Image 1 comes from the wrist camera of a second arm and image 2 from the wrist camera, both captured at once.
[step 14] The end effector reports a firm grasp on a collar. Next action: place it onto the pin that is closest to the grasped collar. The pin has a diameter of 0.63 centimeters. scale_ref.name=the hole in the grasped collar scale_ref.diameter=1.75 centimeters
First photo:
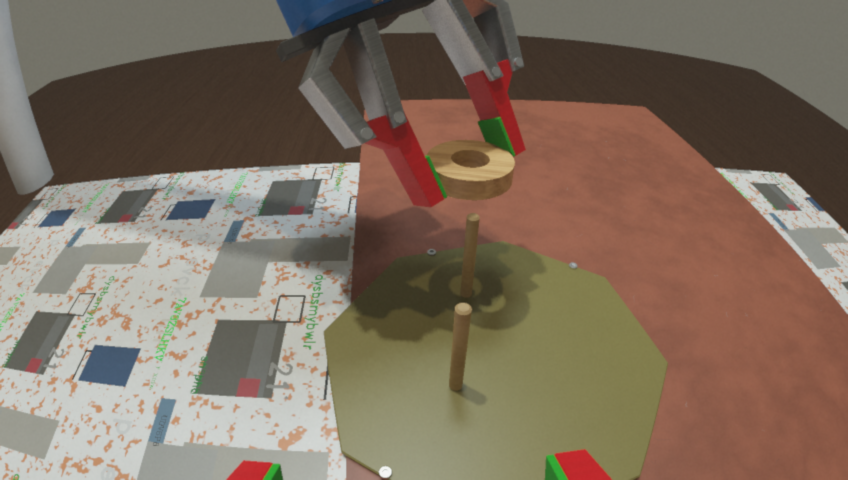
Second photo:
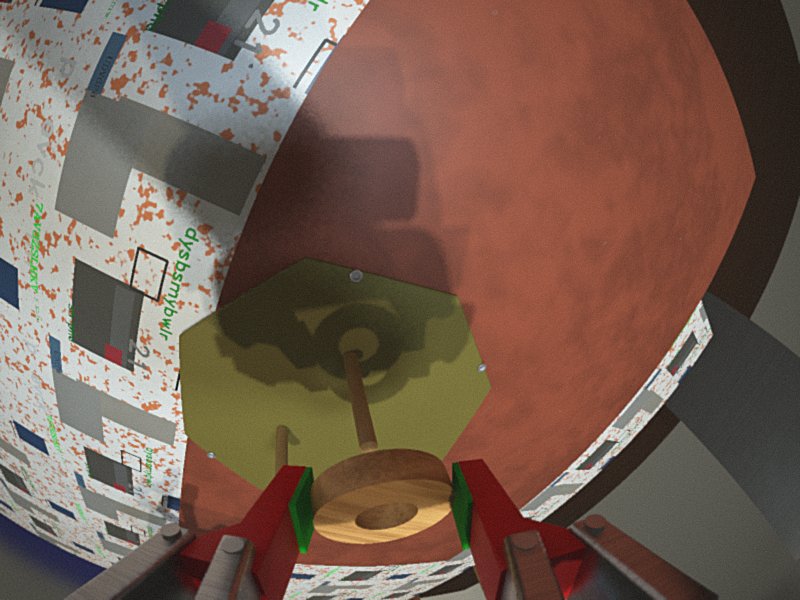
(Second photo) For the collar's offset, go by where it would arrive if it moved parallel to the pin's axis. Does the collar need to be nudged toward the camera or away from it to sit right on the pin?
Away from it
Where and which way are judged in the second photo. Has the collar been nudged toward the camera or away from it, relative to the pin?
Toward it
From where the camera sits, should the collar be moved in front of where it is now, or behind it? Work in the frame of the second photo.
behind
